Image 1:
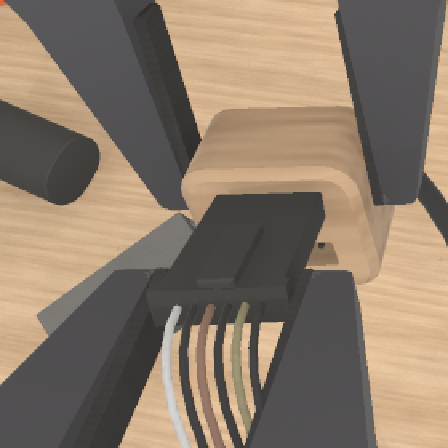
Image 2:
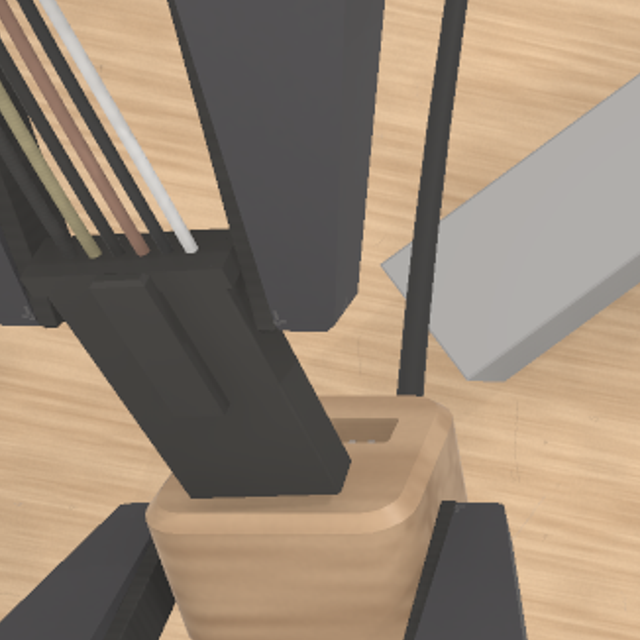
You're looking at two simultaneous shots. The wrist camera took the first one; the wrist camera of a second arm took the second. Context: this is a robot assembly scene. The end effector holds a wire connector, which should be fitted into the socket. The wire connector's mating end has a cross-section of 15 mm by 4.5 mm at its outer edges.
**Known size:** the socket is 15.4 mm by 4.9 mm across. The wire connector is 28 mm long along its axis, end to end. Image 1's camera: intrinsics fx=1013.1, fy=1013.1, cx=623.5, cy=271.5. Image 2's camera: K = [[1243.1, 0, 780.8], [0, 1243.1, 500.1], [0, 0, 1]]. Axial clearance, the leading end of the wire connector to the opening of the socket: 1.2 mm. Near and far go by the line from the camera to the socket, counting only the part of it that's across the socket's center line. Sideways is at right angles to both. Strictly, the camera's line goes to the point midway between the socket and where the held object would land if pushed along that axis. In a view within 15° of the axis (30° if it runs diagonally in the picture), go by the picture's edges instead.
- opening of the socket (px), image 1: [286, 254]
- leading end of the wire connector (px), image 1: [271, 206]
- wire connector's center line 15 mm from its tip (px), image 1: [246, 256]
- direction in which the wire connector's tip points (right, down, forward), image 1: [-0.08, -0.50, 0.87]
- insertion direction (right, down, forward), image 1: [0.00, -0.71, 0.71]
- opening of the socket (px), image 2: [319, 430]
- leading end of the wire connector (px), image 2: [272, 480]
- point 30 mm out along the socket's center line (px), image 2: [247, 146]
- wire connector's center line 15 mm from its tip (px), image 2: [203, 368]
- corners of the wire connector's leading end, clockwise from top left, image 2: [205, 465], [353, 460], [341, 496], [189, 500]
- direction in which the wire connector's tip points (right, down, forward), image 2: [0.08, 0.63, 0.77]
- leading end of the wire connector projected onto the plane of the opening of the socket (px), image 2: [275, 490]
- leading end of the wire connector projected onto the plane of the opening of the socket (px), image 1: [273, 201]
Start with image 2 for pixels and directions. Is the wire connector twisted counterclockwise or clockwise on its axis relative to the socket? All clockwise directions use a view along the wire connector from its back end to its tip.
clockwise
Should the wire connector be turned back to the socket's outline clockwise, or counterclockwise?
counterclockwise
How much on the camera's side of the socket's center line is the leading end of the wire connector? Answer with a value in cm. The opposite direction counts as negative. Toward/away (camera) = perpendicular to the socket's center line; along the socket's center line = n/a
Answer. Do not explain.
0.94
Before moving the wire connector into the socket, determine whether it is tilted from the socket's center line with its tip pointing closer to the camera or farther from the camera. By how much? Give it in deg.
11.7° farther
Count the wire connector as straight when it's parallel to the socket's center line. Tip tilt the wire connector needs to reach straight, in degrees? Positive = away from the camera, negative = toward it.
-11.7°
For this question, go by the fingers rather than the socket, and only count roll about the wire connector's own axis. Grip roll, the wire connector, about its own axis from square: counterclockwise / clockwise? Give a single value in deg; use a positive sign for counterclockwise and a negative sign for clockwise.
0.6
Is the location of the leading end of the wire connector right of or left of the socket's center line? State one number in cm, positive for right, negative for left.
-0.55
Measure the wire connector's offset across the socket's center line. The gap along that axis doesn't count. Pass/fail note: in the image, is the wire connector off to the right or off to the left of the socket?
Off to the left
